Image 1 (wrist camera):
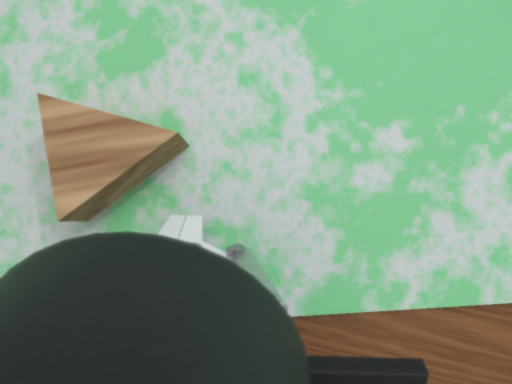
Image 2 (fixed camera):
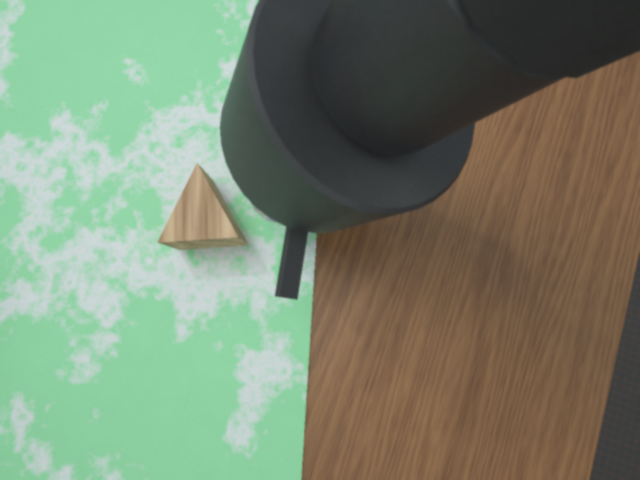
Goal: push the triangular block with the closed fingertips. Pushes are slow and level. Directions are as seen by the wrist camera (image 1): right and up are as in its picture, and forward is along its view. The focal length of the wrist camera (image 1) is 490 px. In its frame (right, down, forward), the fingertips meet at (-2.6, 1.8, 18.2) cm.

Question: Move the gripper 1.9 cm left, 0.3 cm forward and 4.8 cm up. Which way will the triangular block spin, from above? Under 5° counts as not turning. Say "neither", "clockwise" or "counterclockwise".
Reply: counterclockwise

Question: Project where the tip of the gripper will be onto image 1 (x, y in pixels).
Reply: (137, 112)

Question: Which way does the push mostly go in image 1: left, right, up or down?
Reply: up

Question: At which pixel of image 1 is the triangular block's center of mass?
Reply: (104, 154)
